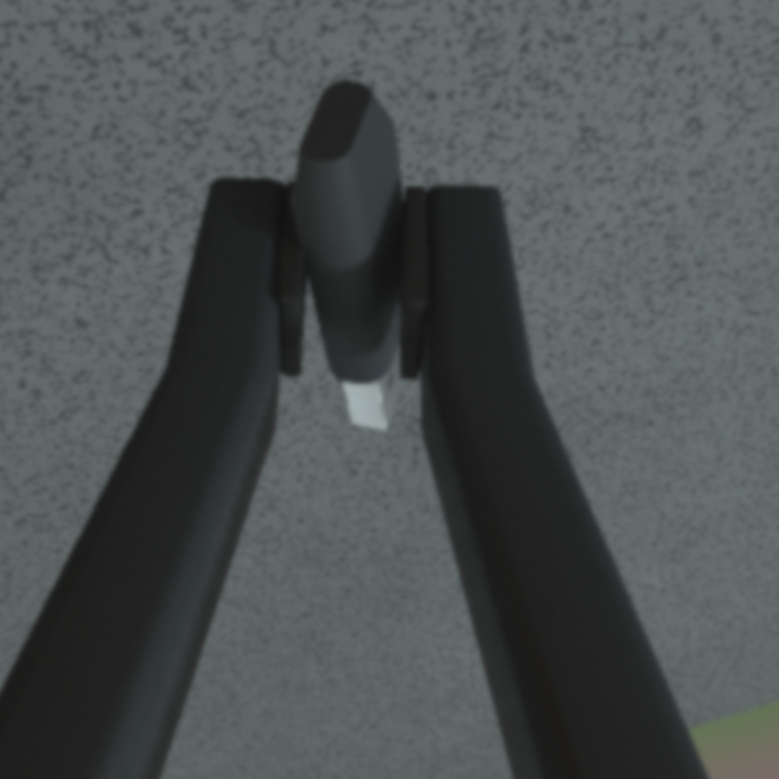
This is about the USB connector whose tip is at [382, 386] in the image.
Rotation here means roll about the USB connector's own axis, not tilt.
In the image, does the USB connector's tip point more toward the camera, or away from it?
Away
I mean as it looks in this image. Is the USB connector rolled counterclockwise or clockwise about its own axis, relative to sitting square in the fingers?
Clockwise
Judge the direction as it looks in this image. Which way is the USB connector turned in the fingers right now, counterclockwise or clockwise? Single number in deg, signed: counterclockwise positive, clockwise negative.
-15
